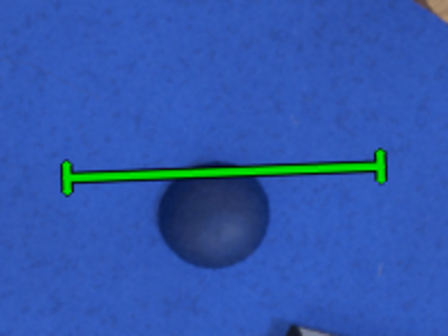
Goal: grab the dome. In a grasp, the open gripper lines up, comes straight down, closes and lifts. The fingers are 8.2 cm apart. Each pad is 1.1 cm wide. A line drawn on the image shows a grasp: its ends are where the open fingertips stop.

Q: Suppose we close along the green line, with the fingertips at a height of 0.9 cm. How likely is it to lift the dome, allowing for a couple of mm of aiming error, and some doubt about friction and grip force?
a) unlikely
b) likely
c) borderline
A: a
